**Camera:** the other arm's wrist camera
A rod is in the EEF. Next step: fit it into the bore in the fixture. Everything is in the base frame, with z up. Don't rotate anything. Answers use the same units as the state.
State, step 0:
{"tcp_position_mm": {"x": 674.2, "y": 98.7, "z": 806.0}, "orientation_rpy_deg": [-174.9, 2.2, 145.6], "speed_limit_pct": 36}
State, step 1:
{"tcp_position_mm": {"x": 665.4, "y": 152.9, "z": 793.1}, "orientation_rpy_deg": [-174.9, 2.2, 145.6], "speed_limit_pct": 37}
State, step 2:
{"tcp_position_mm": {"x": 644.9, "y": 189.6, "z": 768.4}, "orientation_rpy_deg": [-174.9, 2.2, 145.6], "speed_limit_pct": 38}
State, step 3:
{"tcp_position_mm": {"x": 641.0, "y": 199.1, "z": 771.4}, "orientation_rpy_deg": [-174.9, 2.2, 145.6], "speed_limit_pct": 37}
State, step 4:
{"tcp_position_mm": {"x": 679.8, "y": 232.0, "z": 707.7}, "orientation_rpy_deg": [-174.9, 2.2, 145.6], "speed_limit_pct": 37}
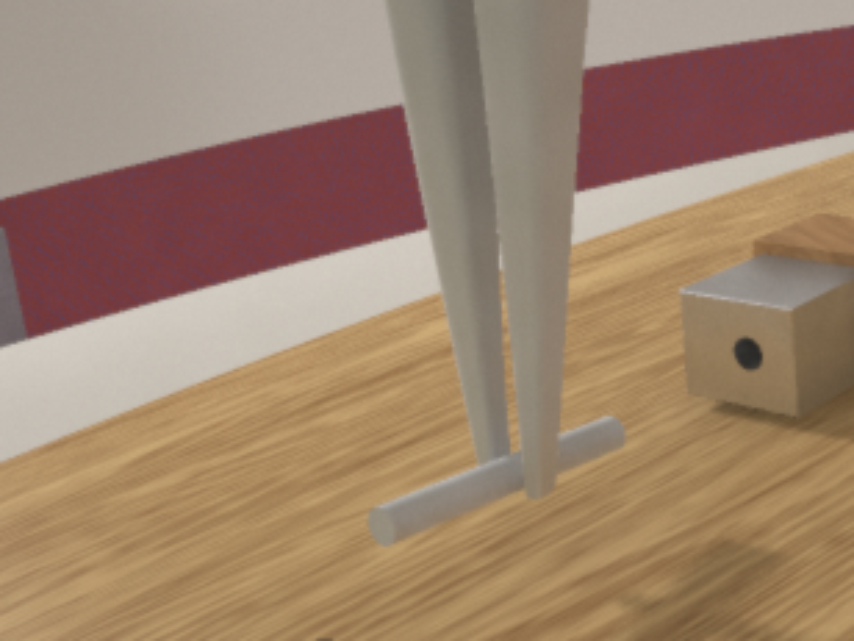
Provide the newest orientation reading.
[-174.9, 2.2, 145.6]
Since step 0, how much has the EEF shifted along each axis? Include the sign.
{"x": 5.6, "y": 133.3, "z": -98.3}
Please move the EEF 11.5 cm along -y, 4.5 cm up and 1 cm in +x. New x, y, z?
{"x": 689.8, "y": 117.0, "z": 752.7}
